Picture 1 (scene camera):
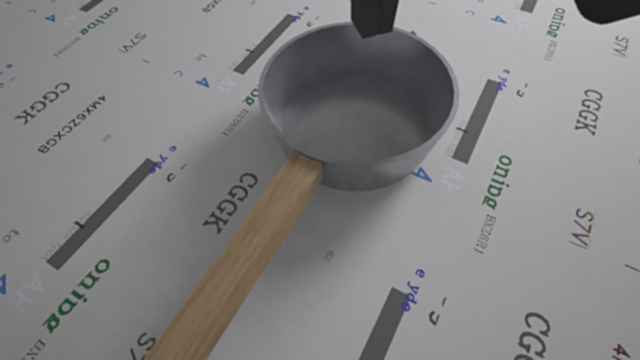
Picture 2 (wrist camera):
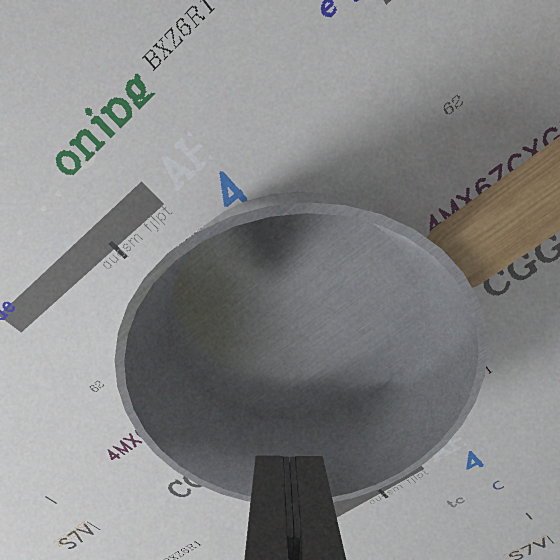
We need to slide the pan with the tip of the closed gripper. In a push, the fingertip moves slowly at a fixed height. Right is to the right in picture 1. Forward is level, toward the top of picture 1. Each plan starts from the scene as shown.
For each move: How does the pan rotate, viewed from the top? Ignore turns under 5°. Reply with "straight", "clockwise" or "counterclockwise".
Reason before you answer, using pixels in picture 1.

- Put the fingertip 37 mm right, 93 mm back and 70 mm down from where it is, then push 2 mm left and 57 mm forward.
Center of mass: (348, 121)
Path: (430, 211) to (414, 140)
Looking along the push, its line passes 46 mm right of the center of mass.
Pushing on the right turns it counterclockwise.
Answer: counterclockwise

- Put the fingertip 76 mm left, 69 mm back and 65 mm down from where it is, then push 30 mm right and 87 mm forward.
Center of mass: (348, 121)
Path: (257, 178) to (304, 85)
Looking along the push, its line passes 43 mm left of the center of mass.
Pushing on the left turns it clockwise.
Answer: clockwise
